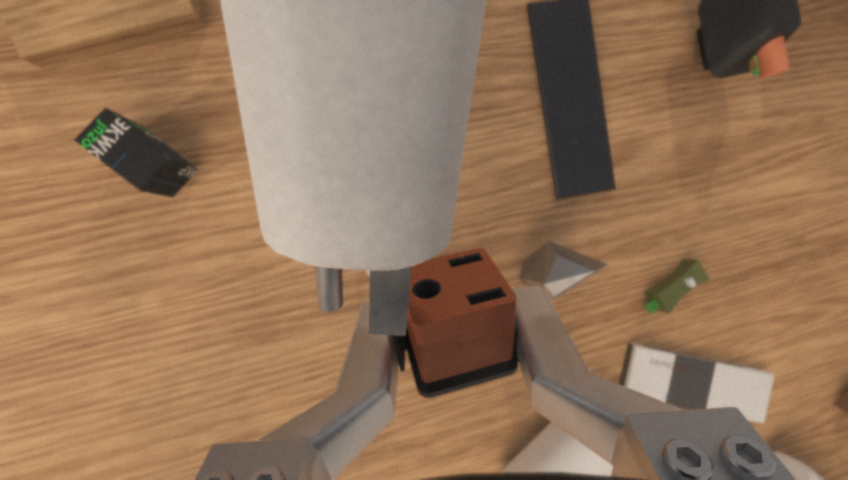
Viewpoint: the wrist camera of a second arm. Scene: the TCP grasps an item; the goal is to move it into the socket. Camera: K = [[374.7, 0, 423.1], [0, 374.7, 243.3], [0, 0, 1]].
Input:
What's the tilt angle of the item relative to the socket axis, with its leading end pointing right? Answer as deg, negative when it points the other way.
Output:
-10.6

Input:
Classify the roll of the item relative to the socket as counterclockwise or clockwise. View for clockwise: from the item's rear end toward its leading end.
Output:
Clockwise

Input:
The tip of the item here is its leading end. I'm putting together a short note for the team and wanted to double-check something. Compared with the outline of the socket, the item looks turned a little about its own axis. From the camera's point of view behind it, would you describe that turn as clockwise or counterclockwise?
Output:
Clockwise

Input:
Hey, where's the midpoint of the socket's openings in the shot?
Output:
[452, 282]

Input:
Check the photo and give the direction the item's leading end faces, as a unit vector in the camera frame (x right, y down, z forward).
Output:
[-0.09, 0.83, 0.55]

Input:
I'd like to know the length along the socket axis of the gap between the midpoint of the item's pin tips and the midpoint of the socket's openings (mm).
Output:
5.2 mm

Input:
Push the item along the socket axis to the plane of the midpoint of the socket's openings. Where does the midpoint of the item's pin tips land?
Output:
[367, 325]

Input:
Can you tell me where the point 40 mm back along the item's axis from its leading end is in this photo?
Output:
[361, 78]

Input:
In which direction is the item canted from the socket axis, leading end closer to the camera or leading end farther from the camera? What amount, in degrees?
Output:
Closer, 0.9°

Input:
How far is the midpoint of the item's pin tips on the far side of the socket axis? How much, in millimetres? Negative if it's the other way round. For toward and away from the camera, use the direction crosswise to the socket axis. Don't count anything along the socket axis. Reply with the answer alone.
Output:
-8.4

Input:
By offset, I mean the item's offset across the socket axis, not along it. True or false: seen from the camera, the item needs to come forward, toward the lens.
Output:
False

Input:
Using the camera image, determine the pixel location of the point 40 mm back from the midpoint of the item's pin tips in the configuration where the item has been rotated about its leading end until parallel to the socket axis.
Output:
[302, 81]

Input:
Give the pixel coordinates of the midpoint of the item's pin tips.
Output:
[362, 306]
